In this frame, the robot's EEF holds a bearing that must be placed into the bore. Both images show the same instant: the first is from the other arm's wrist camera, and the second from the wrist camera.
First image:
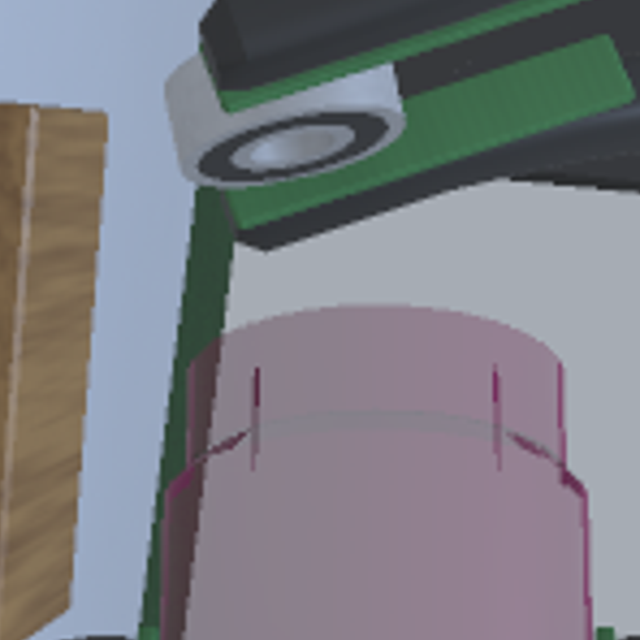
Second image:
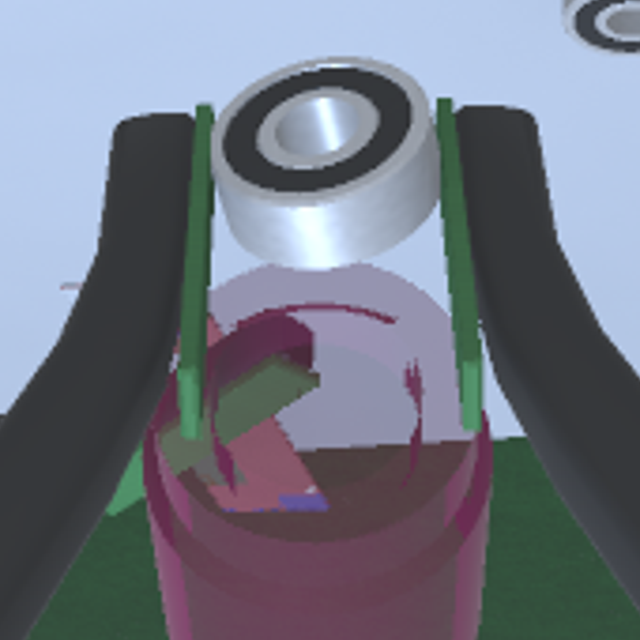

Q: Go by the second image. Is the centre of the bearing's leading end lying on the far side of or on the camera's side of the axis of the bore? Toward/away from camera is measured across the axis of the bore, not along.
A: Far side
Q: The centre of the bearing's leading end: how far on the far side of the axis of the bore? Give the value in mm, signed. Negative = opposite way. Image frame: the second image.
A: 6
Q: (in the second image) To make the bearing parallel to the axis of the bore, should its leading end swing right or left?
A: Left
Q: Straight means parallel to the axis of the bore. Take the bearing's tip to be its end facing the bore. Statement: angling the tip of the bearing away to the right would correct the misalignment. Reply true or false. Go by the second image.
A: false
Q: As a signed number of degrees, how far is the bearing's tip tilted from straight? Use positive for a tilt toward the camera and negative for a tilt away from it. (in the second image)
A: +13°
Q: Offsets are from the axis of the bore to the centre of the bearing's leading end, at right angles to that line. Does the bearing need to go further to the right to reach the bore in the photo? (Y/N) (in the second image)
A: N
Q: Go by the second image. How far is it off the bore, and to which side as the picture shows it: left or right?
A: 2 mm to the right
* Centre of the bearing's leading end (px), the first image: (293, 147)
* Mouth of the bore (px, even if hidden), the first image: (376, 381)
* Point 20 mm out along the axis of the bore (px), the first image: (376, 130)
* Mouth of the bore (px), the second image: (315, 393)
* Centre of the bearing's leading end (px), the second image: (334, 190)
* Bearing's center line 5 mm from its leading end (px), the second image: (321, 141)
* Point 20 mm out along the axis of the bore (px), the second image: (310, 254)
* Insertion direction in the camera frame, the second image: [0.00, 0.64, 0.77]
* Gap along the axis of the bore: 20 mm
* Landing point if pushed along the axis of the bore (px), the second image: (337, 328)
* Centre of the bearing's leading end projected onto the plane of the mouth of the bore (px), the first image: (290, 391)
